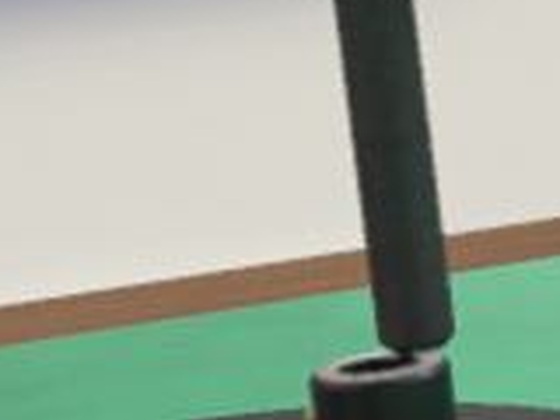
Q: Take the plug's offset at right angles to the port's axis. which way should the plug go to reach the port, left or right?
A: left

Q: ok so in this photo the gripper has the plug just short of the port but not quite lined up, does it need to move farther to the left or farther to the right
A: farther to the left
